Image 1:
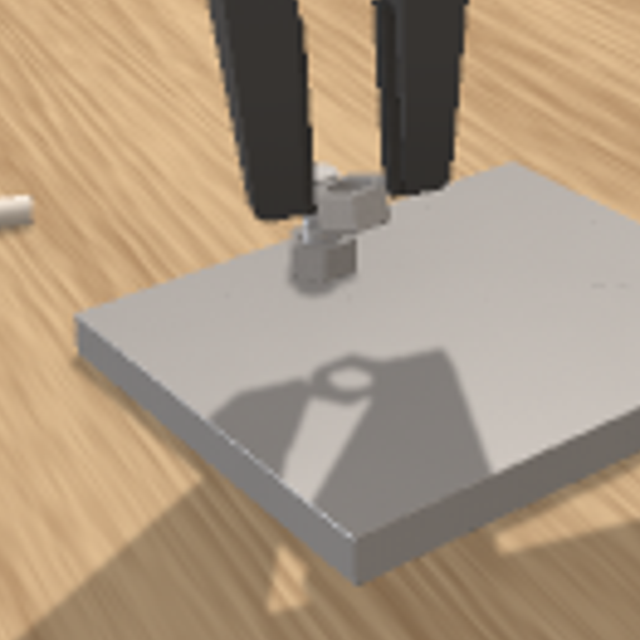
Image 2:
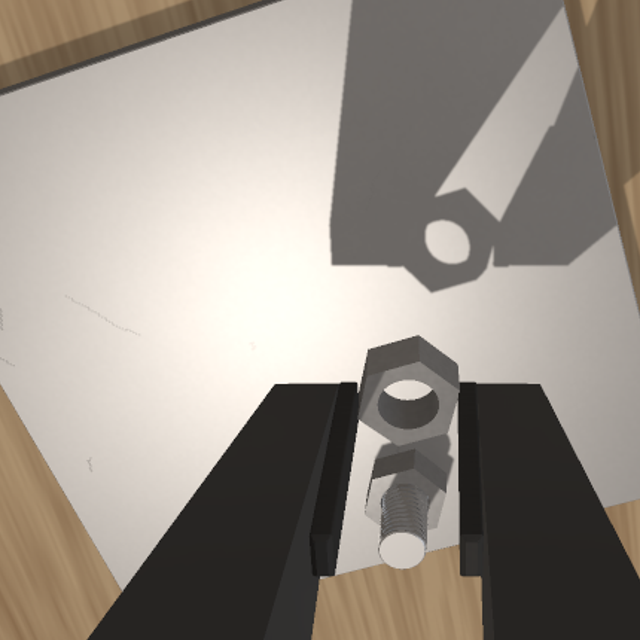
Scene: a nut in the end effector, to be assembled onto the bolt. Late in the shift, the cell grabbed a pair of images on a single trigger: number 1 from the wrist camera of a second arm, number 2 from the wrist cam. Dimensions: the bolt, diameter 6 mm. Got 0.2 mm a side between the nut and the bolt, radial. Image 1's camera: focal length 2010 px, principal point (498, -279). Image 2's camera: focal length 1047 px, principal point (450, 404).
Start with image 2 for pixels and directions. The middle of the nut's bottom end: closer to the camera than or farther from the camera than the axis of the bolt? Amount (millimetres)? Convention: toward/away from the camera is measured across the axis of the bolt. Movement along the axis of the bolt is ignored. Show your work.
Image 2: leading end at (407, 376), bolt at (402, 550)
Image 1: leading end at (355, 222), bolt at (318, 171)
Let g be the gap along the axis, d the offset away from image 2's camera, and s the offset to the right in image 2
s ≈ -0.7 mm
In image 2 it looks -18.4 mm out along the axis: 0.6 g + 0.8 d = -18.4
In image 1 it looks -7.1 mm out along the axis: 0.92 g + 0.38 d - 0.06 s = -7.1
Solving: g = 2.5 mm, d = -24.9 mm
So: 24.9 mm closer
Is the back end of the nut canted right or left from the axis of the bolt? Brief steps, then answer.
Leading end at (407, 376)
10 mm back along its center line: (408, 435)
If it were straight, that would be at (404, 423)
The difference has a component of 5.4 px right
At about 10.16 px/mm, that's 5.4 / 10.16 = 0.5 mm
Its back end leans asin(0.5 / 10) = 3° that way, so its leading end points left
So: right
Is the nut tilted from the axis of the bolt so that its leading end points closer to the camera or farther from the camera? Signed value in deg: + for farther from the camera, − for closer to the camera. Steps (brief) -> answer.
If it were straight, the nut would be seen about 28° from end-on
It's seen about 36° from end-on
Its back end leans 36 - 28 = 8° farther from the camera, so its leading end points closer to the camera
So: -8
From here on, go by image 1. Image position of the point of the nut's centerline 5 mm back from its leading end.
(350, 186)
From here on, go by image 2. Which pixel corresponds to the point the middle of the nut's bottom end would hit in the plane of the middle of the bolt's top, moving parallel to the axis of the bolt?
(408, 364)
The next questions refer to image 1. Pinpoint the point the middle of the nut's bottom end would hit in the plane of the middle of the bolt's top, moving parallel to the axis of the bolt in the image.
(356, 241)
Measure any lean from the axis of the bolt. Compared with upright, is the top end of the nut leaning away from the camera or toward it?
away
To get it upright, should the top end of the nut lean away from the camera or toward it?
toward
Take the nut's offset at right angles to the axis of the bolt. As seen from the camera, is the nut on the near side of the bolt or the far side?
near
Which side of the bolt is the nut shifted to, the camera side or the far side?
The camera side, 24.8 mm.
